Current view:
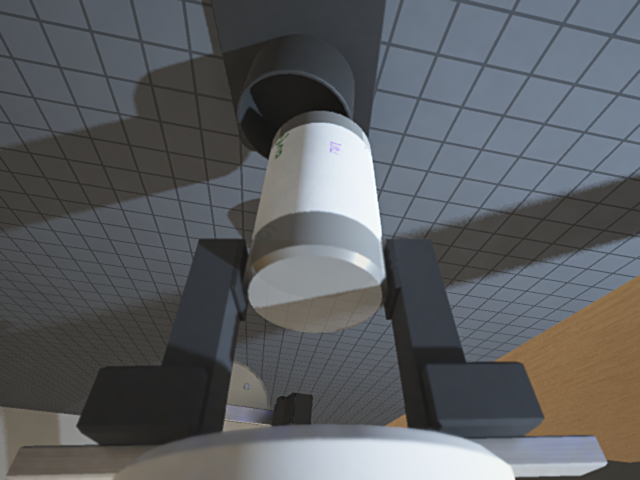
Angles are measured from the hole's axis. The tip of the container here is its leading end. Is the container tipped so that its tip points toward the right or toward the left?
Its tip points toward the left.

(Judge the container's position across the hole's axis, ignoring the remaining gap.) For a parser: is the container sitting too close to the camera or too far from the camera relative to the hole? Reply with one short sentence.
It is too far from the camera.

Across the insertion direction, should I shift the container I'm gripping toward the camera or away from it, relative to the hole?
I should shift it toward the camera.

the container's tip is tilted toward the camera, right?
no

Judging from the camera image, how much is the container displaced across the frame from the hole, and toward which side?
13.8 mm toward the right

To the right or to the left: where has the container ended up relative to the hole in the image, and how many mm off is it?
To the right, 13.8 mm

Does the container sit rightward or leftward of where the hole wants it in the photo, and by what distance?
Rightward, 13.8 mm
